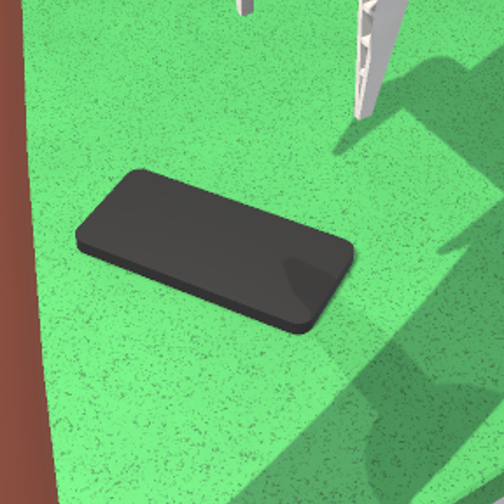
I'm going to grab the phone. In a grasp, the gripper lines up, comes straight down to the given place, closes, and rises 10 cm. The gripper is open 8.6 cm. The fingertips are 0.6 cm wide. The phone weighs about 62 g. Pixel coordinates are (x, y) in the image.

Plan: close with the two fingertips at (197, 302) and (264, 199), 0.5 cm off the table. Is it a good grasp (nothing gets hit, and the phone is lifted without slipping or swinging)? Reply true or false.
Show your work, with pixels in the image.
Way in: clear.
The fingers overlap it by 0.4 cm from their tips.
Width at the pads: 6.6 cm
Once gripped, the pads press on it head-on.
Weight: about 62 g
Center of mass: (213, 246), 1.0 cm horizontally from the middle of where it's gripped
The pads can hold that.
Answer: true
